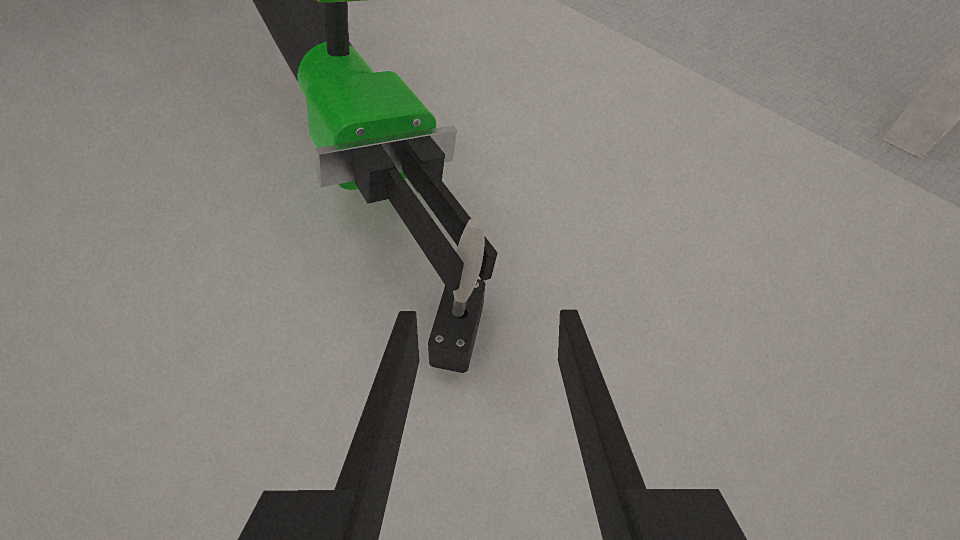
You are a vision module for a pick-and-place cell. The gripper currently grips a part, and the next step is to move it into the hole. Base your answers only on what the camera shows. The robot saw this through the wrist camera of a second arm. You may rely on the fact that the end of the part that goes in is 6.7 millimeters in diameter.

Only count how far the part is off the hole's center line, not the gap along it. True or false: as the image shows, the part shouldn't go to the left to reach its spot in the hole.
True
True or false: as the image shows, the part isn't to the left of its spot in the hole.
False
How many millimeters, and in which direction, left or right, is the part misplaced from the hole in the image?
2 mm, left
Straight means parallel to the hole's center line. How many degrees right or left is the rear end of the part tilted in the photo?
6° right.
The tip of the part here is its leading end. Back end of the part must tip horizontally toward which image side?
Left
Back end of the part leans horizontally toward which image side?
Right
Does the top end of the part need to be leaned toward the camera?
Yes
